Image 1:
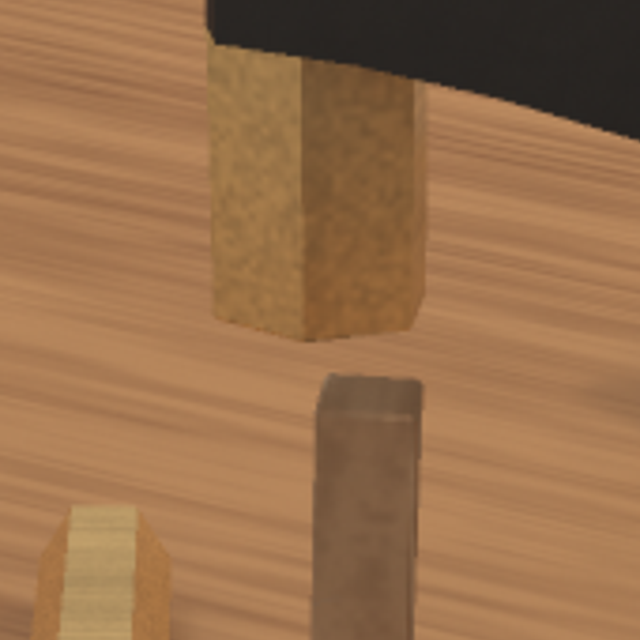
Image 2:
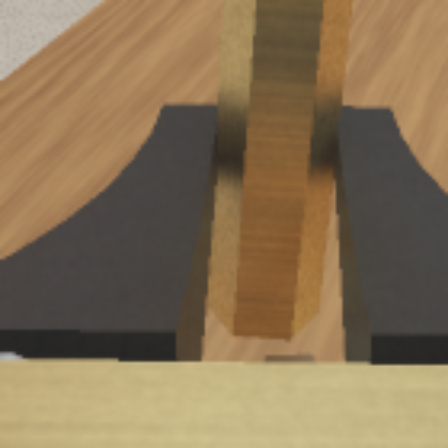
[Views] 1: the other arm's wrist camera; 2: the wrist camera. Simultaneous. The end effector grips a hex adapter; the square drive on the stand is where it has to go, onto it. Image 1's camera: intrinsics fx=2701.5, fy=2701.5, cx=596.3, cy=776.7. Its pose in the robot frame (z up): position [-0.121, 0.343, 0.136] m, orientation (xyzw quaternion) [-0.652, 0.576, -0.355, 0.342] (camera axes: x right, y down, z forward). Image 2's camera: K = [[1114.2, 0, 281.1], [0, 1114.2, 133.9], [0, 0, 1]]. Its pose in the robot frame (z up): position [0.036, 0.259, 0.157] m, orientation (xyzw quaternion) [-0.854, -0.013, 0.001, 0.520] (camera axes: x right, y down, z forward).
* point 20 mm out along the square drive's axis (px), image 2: (293, 229)

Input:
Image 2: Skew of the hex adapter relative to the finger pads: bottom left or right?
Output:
left
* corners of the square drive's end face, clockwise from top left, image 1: (324, 370), (424, 377), (416, 417), (313, 410)
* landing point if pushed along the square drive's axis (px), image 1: (319, 411)
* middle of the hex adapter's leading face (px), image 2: (262, 310)
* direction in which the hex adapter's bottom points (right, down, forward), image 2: [-0.08, 0.90, 0.43]
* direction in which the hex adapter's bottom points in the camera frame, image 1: [-0.04, 0.89, 0.46]
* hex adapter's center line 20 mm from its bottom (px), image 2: (274, 163)
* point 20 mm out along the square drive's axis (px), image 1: (378, 78)

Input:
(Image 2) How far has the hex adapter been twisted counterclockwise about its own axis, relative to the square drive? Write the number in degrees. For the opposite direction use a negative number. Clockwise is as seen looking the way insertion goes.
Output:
-3

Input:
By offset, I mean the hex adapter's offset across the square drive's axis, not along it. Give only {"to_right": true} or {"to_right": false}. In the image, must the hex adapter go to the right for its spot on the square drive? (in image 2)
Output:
{"to_right": true}
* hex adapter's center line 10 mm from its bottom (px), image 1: (320, 144)

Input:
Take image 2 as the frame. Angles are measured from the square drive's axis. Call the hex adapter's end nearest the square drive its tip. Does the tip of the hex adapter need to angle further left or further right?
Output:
Further right

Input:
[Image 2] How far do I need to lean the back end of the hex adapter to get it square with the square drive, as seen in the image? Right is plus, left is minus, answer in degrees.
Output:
-4°
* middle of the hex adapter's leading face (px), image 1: (321, 309)
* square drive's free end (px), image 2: (291, 369)
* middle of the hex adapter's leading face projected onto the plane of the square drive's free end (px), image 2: (262, 354)
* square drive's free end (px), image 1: (369, 393)

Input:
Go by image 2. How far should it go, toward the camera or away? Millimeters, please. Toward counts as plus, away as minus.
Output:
+2.6 mm

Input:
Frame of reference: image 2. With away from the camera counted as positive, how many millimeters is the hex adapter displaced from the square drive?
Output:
2.6 mm
